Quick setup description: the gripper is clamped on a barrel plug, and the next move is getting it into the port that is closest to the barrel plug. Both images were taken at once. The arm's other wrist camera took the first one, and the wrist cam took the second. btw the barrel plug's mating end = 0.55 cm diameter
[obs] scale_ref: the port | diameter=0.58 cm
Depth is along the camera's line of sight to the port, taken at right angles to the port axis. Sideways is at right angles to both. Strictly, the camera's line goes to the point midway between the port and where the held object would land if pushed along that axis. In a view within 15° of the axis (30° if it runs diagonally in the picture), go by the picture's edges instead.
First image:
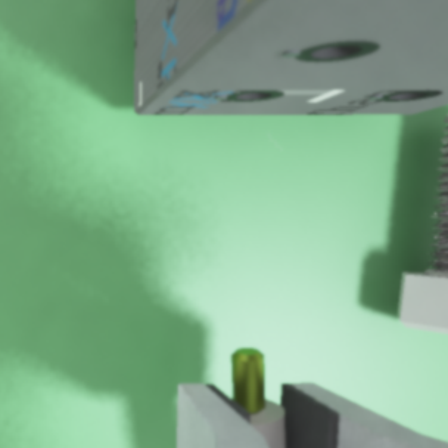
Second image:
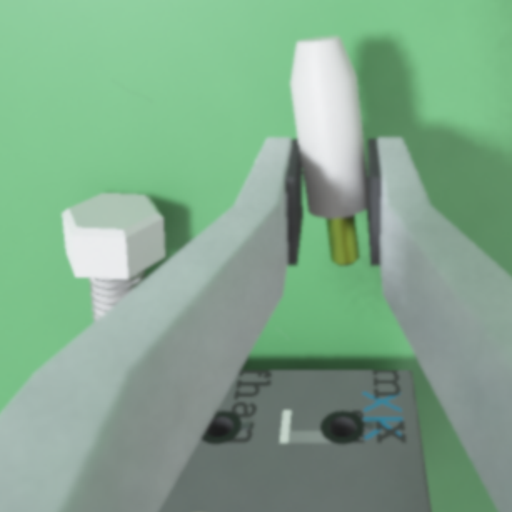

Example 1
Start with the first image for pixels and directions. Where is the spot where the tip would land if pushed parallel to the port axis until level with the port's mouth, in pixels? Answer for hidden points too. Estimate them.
(258, 91)

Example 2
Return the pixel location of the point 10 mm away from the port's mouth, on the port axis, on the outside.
(251, 156)

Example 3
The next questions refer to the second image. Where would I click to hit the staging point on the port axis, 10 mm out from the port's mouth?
(342, 389)

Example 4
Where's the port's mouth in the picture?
(342, 427)

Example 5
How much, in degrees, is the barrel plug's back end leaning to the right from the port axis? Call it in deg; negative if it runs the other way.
-6

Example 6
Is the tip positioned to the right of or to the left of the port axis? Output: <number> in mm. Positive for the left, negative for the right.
-0.6

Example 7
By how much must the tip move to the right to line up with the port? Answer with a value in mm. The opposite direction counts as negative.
-0.6

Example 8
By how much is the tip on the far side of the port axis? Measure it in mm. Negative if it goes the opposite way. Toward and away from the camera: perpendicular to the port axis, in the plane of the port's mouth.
-3.3

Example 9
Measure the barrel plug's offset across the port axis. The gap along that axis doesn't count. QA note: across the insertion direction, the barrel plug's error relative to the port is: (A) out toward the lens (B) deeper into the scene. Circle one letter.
A

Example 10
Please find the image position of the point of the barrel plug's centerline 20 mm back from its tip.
(333, 159)

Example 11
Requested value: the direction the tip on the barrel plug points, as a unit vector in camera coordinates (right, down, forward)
[0.11, 0.96, 0.25]

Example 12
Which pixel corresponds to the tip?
(345, 261)

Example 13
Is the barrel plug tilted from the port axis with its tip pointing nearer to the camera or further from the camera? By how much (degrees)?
7° nearer

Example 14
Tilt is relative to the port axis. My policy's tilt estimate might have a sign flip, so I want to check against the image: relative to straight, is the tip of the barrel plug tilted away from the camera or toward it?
The tip is tilted toward the camera.

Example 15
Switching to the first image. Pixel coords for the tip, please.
(247, 351)

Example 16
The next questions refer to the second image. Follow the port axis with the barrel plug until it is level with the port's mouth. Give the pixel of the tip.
(345, 439)

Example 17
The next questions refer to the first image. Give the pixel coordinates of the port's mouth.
(254, 96)

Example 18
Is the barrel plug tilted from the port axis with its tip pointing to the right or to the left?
Left

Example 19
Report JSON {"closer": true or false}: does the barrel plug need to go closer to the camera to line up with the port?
{"closer": false}
